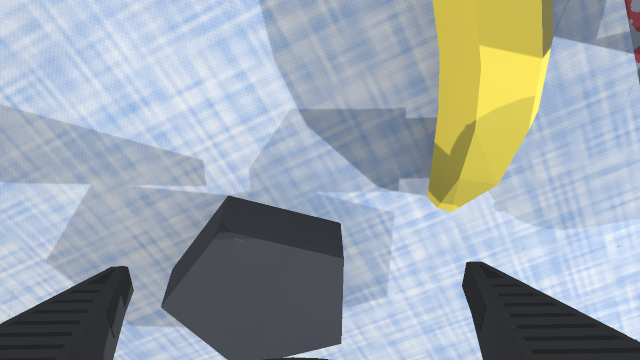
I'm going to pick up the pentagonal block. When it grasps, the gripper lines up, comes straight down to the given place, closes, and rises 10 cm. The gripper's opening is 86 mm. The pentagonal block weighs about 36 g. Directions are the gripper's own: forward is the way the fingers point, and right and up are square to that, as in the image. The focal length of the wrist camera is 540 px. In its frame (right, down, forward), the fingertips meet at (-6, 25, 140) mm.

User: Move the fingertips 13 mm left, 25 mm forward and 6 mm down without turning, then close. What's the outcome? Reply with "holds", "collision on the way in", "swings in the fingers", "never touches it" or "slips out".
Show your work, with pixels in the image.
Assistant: Open fingertips: (114, 235) and (399, 231)
Their height above the table: 9 mm
Way in: clear.
The fingers overlap it by 9 mm from their tips.
Width at the pads: 43 mm
Once gripped, the pads press on it about 20° from head-on.
Weight: about 36 g
Center of mass: (263, 285), 22 mm horizontally from the middle of where it's gripped
The pads can hold that.
Answer: holds

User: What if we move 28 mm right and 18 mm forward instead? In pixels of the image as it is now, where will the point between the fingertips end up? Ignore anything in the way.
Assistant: (396, 231)
